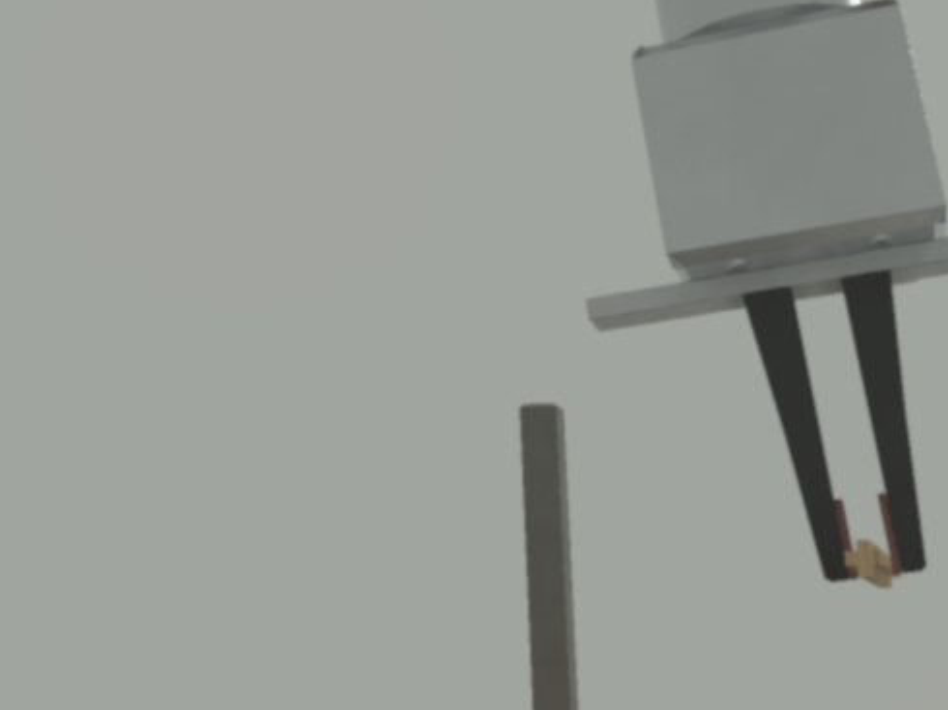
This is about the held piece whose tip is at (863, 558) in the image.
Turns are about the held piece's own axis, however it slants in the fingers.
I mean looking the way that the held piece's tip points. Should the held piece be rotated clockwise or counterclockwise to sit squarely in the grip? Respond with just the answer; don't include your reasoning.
Clockwise
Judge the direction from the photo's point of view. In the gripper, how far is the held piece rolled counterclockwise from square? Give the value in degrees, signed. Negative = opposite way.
-7
